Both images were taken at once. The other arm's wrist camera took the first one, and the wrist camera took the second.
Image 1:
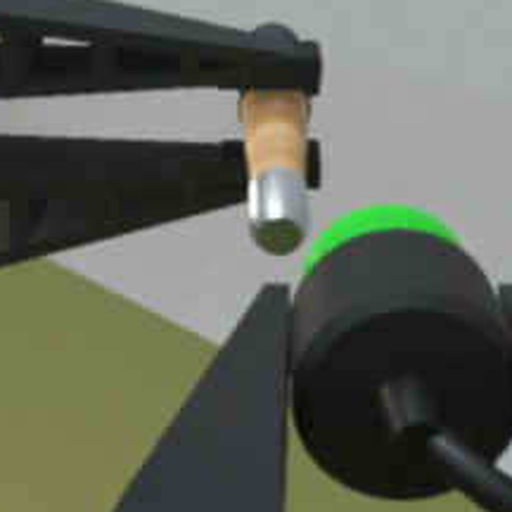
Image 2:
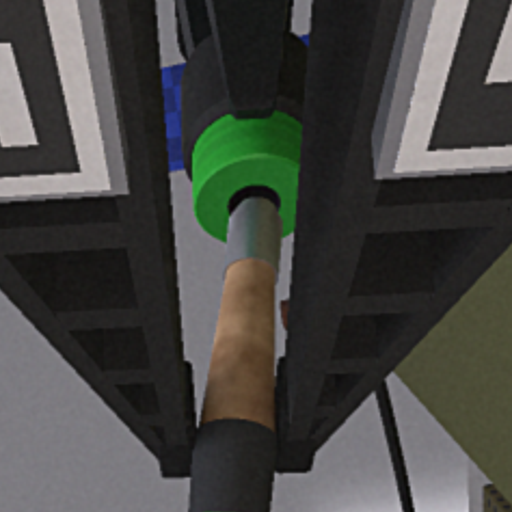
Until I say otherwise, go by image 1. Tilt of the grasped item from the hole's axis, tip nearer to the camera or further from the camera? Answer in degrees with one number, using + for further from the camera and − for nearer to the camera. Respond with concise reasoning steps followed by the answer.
Tip at (279, 236)
30 mm back along its center line: (275, 124)
If it were straight, that would be at (277, 147)
The difference has a component of 23.7 px nearer to the camera
At about 6.58 px/mm, that's 23.7 / 6.58 = 3.6 mm
Its tail end leans asin(3.6 / 30) = 7° that way, so its tip points further from the camera
So: +7
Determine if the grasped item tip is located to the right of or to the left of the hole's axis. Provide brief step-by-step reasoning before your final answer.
Tip at (279, 236), hole at (384, 282)
Gap along the axis ≈ 11.4 mm
Pushed straight in, it lands at (281, 280)
Its miss has a component of 102.7 px to the left
Scale that way ≈ 9.04 px/mm
Offset = 102.7 / 9.04 = 11.4 mm
So: Left
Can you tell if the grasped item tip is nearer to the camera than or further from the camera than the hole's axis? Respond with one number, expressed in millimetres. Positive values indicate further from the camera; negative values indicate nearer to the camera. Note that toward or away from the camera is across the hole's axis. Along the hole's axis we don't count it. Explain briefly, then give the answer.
Image 1: tip at (279, 236), hole at (384, 282)
Image 2: tip at (256, 212), hole at (254, 205)
Let g be the gap along the axis, d the offset away from image 1's camera, and s the offset to the right in image 1
s ≈ -11.4 mm
In image 1 it looks 7.7 mm out along the axis: 0.46 g - 0.88 d - 0.08 s = 7.7
In image 2 it looks 0.9 mm out along the axis: 0.75 g + 0.12 d + 0.65 s = 0.9
Solving: g = 11.4 mm, d = -1.8 mm
So: -1.8
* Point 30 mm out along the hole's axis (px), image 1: (362, 178)
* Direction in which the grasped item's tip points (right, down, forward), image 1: [0.05, 0.34, -0.94]
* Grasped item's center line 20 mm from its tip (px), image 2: (245, 339)
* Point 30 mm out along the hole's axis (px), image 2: (262, 378)
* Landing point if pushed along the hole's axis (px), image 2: (253, 144)
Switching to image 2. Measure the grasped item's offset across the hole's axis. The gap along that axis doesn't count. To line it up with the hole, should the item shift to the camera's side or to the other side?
the other side
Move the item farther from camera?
Yes
